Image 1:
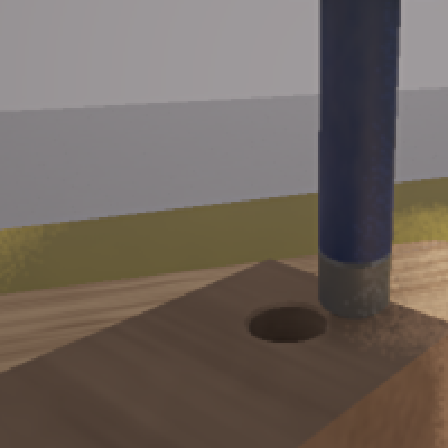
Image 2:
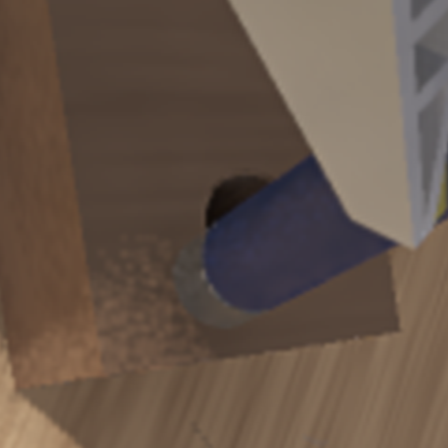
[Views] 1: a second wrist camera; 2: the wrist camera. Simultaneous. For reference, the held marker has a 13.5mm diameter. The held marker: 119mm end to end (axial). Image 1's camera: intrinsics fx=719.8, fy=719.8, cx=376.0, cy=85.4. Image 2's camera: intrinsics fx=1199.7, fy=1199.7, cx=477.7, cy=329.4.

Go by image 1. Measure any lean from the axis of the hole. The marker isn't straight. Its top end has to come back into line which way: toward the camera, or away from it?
away
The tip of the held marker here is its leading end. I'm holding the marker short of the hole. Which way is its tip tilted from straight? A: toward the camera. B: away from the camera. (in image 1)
B
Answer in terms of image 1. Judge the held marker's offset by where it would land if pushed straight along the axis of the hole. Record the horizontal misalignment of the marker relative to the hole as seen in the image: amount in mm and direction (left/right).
12.3 mm right
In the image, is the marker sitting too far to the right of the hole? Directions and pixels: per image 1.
Yes
